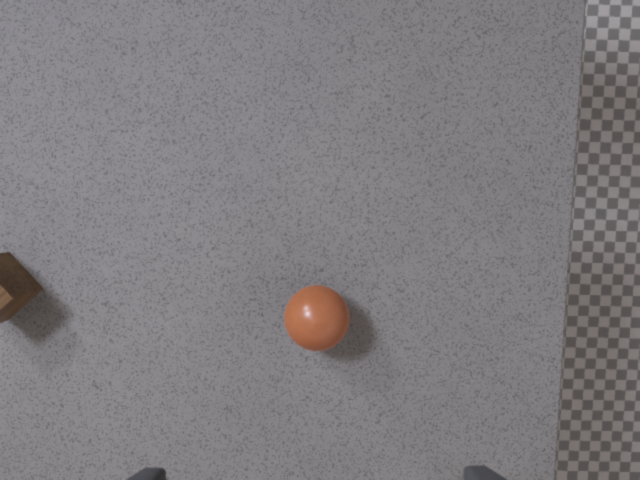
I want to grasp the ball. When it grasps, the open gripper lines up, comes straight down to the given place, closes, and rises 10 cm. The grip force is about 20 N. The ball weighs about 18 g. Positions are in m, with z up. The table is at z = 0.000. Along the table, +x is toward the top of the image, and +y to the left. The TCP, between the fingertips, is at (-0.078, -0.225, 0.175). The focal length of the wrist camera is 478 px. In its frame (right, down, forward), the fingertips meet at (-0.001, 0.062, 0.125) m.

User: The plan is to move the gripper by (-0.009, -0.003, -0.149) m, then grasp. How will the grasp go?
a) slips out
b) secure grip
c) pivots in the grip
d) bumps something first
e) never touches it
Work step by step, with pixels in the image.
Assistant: Open fingertips: (253, 344) and (388, 343)
Their height above the table: 0.026 m
Way in: clear.
The fingers overlap it by 0.009 m from their tips.
They meet a corner or a slope.
That's too steep for friction to hold.
Answer: a
